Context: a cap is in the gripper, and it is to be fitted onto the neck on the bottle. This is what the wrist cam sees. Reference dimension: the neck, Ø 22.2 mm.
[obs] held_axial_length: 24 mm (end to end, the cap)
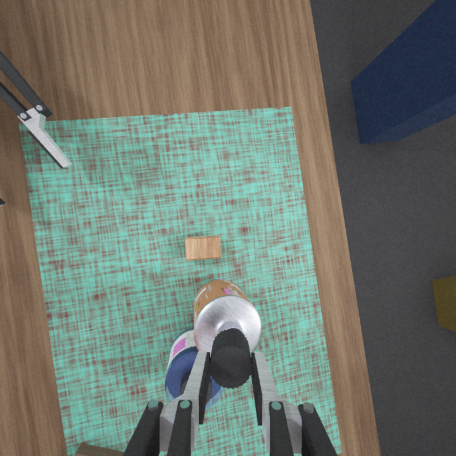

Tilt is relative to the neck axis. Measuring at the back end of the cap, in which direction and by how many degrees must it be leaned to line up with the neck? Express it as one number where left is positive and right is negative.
-10°
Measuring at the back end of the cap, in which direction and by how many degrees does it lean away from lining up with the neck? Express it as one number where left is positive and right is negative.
+10°
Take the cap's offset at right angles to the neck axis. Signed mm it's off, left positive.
3 mm
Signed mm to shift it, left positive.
-3 mm
